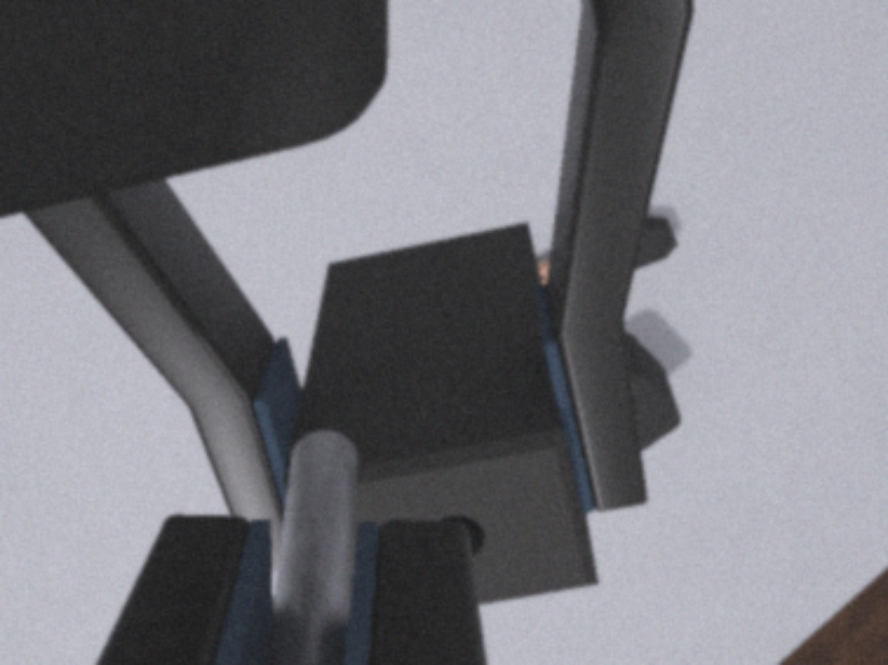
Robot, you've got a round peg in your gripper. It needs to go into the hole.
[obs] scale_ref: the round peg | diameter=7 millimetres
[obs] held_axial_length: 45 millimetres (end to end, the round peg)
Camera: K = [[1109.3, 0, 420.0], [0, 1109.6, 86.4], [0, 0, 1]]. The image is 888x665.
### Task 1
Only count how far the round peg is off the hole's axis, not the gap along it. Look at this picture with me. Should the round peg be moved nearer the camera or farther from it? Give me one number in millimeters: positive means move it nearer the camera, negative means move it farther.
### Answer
-34 mm
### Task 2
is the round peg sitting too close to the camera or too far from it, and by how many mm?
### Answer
too close to the camera, 34 mm
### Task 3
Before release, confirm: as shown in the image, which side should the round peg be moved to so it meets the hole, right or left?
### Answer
Right
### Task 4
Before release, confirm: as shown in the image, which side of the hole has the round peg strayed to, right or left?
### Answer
Left
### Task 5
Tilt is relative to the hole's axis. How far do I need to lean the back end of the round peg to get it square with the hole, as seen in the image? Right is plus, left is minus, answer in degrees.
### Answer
-3°
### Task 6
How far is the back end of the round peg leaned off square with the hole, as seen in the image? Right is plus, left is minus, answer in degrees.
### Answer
3°
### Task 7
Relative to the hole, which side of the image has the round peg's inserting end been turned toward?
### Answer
Left
